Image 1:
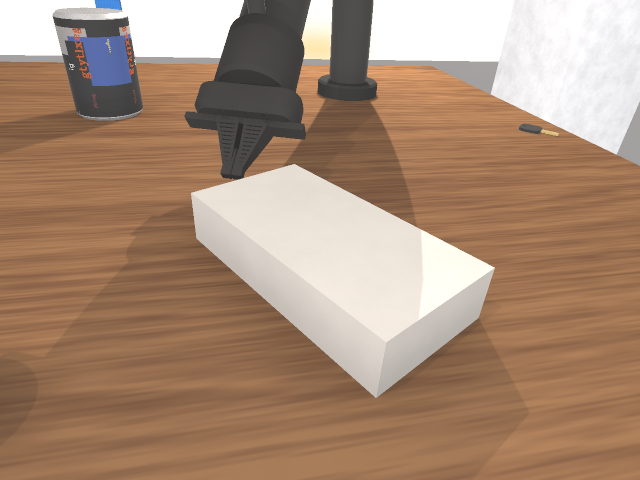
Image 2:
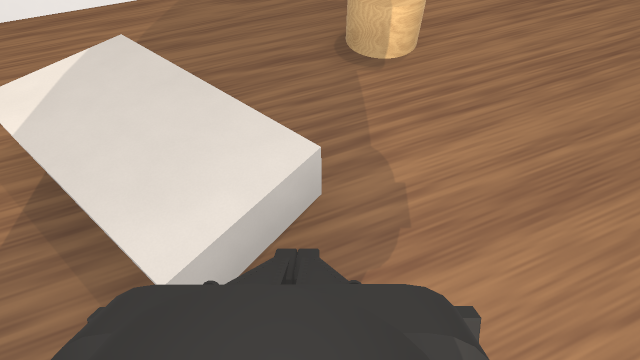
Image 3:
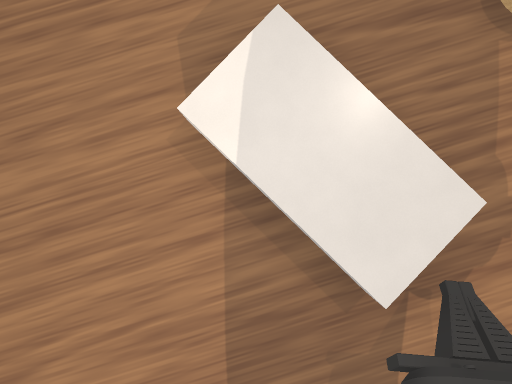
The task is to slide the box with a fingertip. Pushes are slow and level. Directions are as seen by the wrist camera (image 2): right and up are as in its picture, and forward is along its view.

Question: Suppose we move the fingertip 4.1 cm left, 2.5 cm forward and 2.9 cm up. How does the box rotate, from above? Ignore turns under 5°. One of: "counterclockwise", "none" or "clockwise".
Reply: none

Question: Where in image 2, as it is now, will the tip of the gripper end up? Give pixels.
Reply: (210, 181)
